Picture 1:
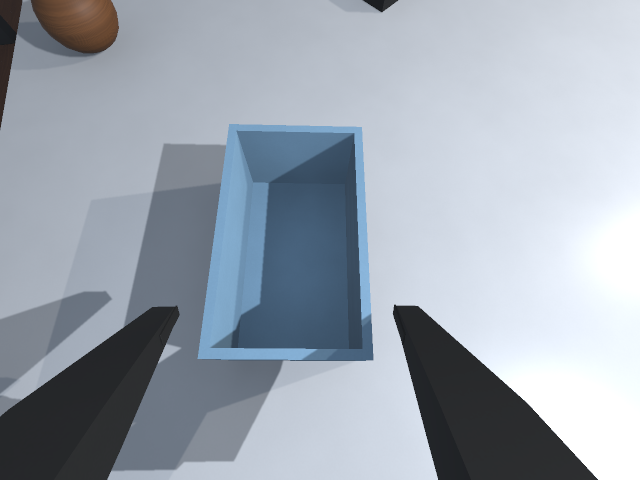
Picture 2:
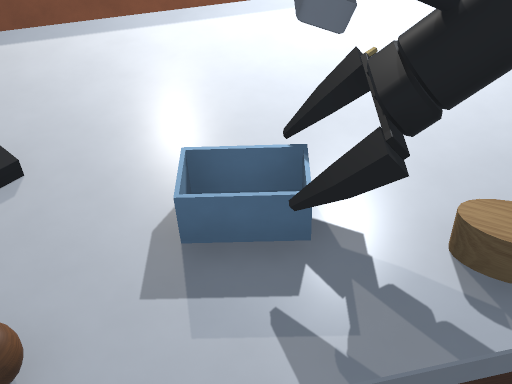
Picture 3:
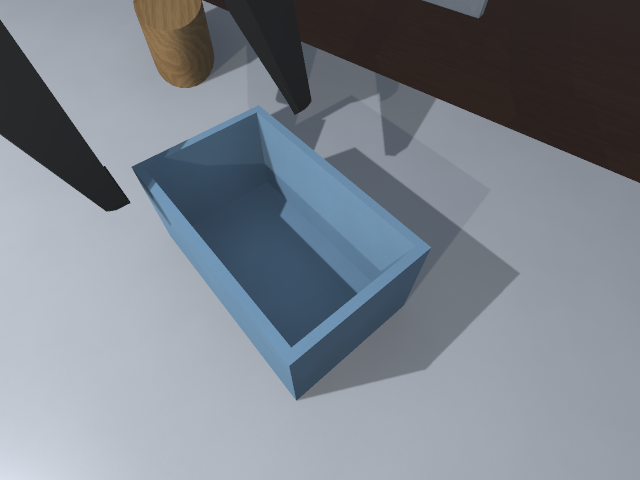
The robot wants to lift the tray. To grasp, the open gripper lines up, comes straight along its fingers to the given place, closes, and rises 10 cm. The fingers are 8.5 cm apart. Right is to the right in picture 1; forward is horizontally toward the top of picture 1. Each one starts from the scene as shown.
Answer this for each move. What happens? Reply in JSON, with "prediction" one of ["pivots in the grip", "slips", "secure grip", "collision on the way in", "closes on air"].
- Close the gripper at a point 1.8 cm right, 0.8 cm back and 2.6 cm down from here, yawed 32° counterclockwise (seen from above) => {"prediction": "slips"}
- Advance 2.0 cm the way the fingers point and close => {"prediction": "secure grip"}
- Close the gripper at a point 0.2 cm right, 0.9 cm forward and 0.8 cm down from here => {"prediction": "secure grip"}
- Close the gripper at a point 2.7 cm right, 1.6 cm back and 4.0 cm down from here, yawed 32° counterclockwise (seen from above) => {"prediction": "slips"}
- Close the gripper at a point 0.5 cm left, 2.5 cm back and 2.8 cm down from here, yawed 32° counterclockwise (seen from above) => {"prediction": "collision on the way in"}
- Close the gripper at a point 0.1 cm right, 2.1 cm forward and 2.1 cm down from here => {"prediction": "secure grip"}
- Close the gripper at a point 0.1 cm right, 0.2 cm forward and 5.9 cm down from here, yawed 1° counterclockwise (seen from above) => {"prediction": "collision on the way in"}
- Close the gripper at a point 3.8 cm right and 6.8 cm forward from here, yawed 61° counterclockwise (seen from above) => {"prediction": "slips"}
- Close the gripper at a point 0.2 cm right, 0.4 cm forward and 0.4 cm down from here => {"prediction": "secure grip"}
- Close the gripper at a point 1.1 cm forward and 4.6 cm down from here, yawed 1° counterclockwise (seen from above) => {"prediction": "secure grip"}
